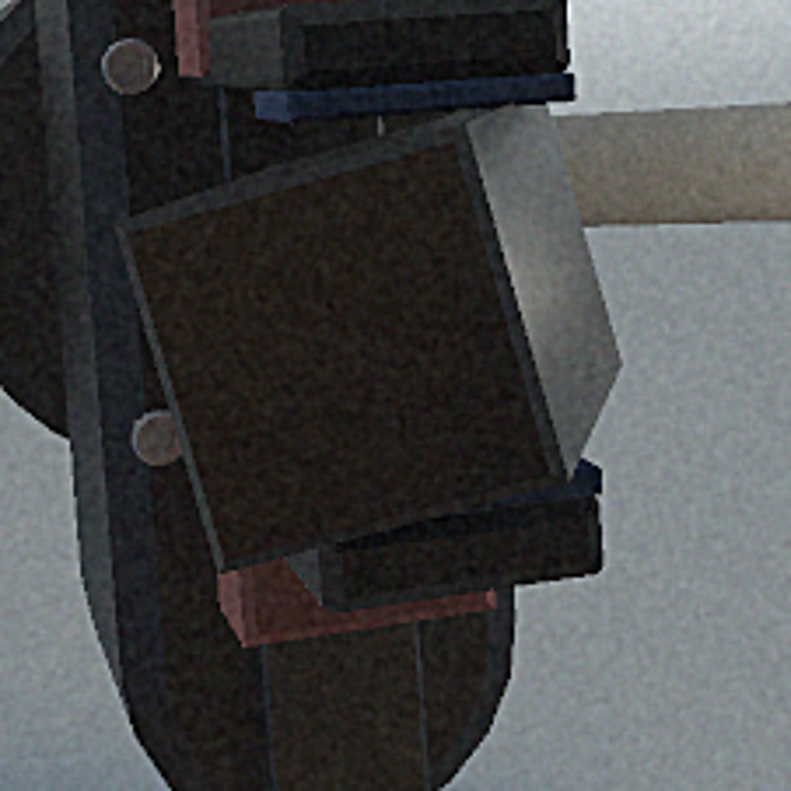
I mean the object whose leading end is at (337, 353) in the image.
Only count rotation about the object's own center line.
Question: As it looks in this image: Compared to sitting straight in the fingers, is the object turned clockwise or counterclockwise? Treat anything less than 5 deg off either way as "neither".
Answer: Counterclockwise
